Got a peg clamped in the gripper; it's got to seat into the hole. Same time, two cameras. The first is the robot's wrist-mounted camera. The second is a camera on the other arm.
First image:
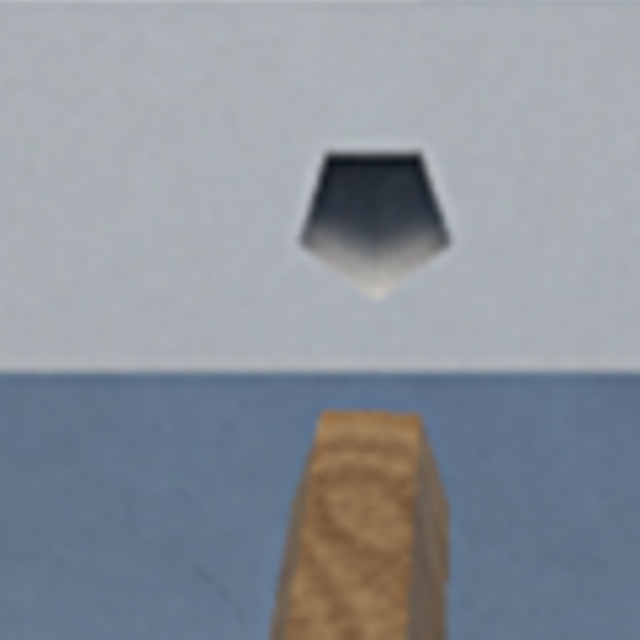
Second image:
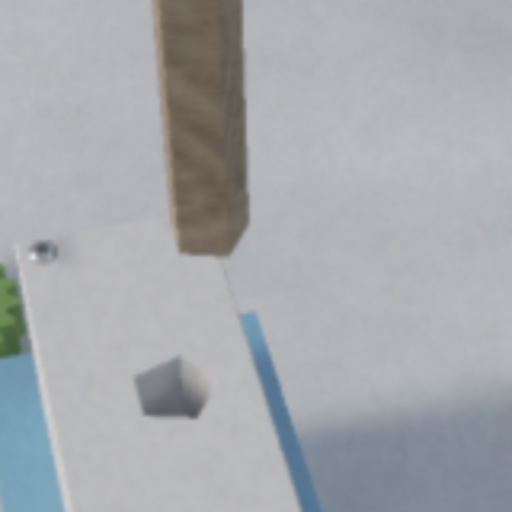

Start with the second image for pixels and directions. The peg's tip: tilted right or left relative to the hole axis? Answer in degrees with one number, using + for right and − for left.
0
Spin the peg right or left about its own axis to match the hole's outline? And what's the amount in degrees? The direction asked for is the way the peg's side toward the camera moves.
Right, 1°
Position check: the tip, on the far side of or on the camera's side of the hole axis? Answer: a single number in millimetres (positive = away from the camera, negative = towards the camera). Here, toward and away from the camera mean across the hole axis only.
+1.0
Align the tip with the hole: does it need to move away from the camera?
No
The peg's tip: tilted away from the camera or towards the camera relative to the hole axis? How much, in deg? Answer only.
Away, 3°
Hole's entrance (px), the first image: (374, 218)
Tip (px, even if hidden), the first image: (371, 476)
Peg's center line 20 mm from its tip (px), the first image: (359, 588)
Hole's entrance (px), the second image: (174, 389)
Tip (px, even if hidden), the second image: (208, 232)
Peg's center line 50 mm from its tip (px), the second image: (195, 17)
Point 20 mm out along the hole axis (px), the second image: (168, 320)
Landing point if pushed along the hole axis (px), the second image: (217, 382)
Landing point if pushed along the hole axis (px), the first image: (373, 298)
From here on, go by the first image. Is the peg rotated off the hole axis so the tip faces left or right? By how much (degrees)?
Right, 3°
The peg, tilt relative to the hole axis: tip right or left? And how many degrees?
Right, 3°
